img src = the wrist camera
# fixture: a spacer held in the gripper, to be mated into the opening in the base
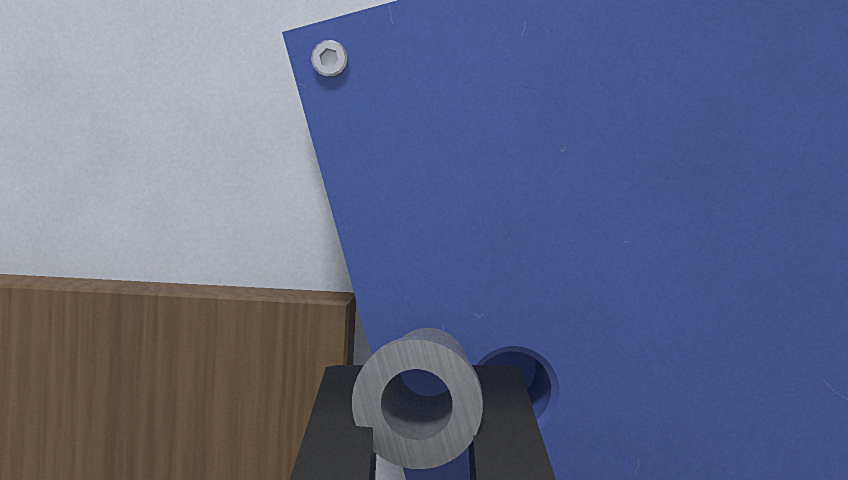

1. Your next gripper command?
Tilt the spacer's back end 5 deg to the right, pivoting on its leading end. Move the spacer 1.1 cm to the right and 0.7 cm further from the camera. Then push it straight in.
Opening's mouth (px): (513, 391)
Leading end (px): (428, 367)
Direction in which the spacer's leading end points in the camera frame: [0.09, -0.05, 0.99]
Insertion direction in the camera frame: [0.00, -0.05, 1.00]
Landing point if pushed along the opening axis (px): (428, 362)
